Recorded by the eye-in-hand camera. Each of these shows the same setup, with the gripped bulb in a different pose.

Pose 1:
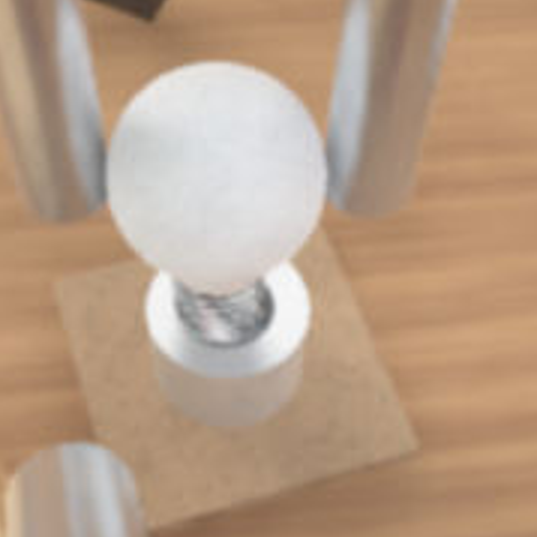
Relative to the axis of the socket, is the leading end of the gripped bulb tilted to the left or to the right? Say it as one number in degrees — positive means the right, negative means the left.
0
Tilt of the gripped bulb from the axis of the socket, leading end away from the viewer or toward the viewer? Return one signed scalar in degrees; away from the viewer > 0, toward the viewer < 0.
0
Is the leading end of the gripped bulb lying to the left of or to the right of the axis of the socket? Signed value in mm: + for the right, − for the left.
-1.4
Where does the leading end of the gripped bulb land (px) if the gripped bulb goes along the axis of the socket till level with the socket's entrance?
(218,312)
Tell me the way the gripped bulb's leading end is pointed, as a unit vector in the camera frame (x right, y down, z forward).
[0.00, 0.49, 0.87]

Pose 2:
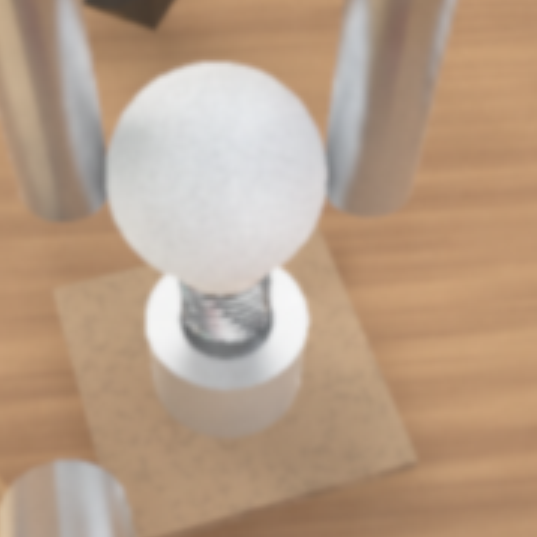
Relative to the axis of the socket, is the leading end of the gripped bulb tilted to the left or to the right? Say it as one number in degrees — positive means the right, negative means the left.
2
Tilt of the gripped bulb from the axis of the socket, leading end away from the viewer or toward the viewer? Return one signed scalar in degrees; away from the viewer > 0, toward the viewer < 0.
0
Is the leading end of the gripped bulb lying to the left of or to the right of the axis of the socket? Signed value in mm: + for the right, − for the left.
0.0
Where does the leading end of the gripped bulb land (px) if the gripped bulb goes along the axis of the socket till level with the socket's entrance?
(226,316)
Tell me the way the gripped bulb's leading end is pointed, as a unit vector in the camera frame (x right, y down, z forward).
[0.04, 0.49, 0.87]

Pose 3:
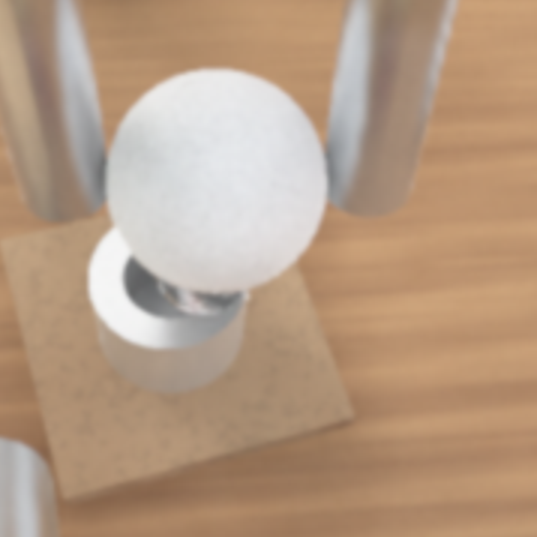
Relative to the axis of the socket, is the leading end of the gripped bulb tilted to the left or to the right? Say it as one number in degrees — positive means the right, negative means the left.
-3
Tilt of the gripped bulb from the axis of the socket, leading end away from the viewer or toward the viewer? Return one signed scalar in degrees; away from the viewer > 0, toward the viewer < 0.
7
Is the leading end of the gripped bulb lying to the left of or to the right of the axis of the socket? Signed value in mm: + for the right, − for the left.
5.0
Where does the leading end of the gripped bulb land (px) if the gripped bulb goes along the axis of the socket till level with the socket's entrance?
(201,281)
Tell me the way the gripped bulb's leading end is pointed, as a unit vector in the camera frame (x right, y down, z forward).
[-0.09, 0.30, 0.95]

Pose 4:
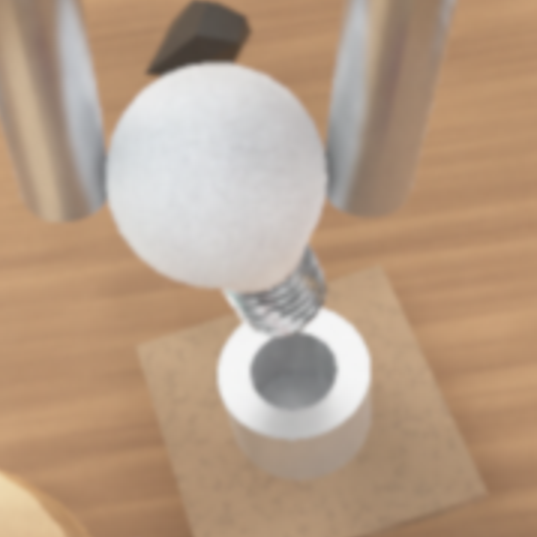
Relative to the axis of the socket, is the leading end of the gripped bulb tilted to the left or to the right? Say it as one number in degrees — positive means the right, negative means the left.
11
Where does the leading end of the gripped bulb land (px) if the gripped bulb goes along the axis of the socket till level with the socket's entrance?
(292,355)
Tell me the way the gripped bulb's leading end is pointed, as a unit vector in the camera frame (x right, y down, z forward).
[0.32, 0.45, 0.84]

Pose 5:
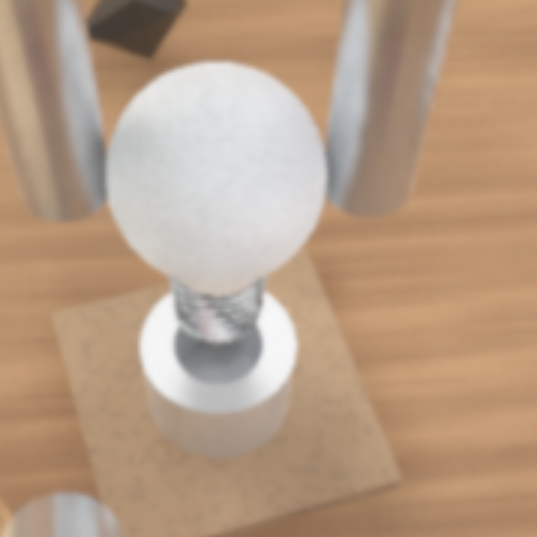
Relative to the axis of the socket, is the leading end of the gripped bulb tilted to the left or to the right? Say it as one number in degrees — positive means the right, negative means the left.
0
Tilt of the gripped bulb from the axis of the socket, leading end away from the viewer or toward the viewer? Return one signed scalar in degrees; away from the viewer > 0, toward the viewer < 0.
0
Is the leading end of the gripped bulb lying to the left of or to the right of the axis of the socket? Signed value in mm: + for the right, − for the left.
0.1
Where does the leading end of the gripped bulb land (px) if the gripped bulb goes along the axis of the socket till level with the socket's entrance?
(218,342)
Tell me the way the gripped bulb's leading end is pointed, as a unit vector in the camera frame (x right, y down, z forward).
[0.00, 0.49, 0.87]

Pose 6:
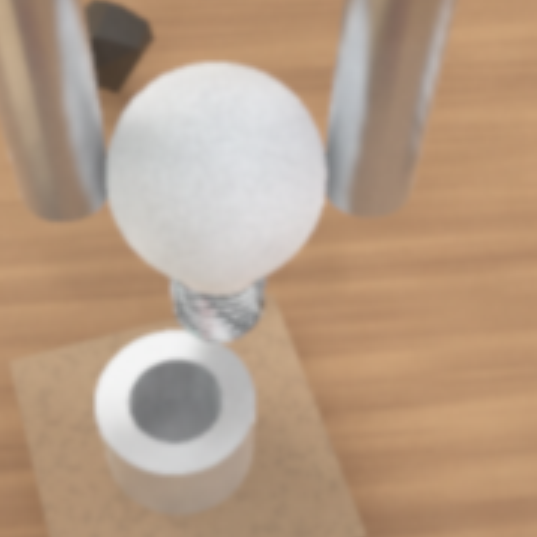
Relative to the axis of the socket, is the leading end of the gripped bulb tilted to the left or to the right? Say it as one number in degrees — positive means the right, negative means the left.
0
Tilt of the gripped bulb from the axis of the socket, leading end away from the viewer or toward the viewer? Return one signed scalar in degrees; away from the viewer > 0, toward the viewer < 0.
0
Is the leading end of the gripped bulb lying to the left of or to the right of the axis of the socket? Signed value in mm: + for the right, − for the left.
7.4
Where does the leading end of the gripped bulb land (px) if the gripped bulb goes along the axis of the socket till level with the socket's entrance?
(219,340)
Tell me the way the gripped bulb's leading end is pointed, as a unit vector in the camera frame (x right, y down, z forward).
[0.00, 0.49, 0.87]
